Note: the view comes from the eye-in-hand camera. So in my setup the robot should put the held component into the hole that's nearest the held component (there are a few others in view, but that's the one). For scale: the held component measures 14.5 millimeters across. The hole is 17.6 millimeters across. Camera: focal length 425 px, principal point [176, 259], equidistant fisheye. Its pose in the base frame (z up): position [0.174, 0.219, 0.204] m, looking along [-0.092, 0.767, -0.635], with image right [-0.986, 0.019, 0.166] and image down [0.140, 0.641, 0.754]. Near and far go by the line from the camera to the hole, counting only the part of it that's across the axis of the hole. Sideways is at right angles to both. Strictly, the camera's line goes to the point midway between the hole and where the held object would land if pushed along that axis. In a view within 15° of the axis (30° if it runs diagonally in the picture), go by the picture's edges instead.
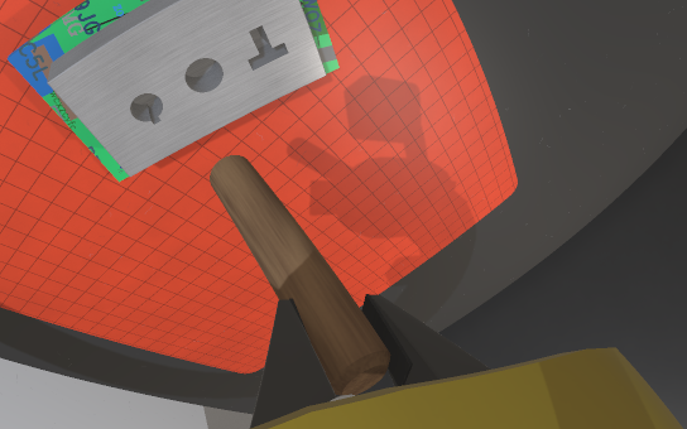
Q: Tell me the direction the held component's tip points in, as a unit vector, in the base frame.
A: [0.09, 0.13, -0.99]
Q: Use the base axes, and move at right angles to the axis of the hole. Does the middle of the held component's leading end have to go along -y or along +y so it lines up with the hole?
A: -y
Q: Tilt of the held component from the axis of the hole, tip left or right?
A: Left
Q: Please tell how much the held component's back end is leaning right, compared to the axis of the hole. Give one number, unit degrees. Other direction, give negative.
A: 7.9
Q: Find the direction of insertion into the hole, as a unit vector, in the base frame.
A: [0.00, 0.00, -1.00]
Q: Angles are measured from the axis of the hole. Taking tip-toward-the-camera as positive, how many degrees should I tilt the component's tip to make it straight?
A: 4.7 degrees
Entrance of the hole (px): [204, 75]
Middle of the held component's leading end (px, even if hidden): [228, 171]
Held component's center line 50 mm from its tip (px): [300, 276]
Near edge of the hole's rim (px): [196, 60]
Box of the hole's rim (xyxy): [185, 58, 223, 92]
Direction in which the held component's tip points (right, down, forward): [-0.25, -0.65, 0.72]
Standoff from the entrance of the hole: 69.4 mm
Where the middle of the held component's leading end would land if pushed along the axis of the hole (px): [188, 79]
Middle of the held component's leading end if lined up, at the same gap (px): [250, 166]
